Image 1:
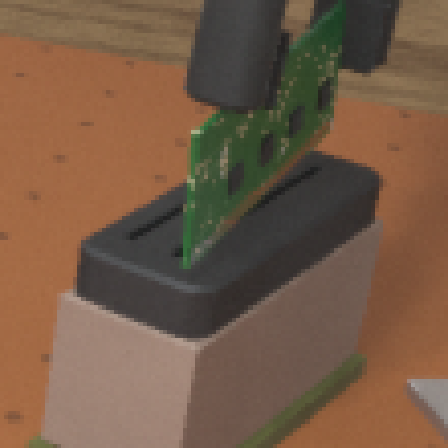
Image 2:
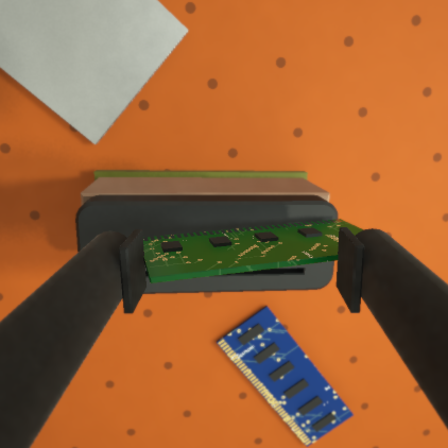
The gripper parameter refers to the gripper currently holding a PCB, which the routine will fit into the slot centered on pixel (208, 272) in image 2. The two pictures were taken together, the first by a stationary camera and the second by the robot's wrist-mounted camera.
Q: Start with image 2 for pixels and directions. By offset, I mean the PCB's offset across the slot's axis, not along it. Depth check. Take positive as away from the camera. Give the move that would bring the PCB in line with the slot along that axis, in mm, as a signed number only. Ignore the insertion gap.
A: +13.8

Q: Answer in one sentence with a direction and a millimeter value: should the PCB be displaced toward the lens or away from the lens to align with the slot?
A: It should be displaced 13.8 mm away from the lens.
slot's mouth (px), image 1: (206, 192)
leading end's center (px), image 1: (260, 195)

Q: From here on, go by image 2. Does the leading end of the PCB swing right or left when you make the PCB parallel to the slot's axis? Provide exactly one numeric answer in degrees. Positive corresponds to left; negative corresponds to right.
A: -9

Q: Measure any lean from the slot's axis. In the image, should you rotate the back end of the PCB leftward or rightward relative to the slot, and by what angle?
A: Leftward, 9°

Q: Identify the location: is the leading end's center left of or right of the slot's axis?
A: right
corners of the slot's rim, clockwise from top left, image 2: (112, 272), (301, 268), (300, 273), (112, 277)

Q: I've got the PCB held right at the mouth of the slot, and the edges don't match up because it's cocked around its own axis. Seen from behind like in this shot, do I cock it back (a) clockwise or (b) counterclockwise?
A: a

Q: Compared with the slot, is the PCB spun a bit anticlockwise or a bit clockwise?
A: anticlockwise
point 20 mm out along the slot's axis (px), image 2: (213, 296)
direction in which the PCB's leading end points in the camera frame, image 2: [-0.27, -0.25, 0.93]
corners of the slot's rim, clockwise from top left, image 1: (127, 235), (270, 152), (277, 154), (135, 238)
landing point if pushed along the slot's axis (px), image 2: (241, 222)
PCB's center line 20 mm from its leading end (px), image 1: (268, 116)
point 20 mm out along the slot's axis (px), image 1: (219, 112)
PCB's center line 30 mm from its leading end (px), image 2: (282, 260)

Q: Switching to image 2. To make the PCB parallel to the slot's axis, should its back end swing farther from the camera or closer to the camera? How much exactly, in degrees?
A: closer, 3 degrees
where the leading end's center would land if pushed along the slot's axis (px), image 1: (253, 232)
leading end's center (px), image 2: (245, 230)
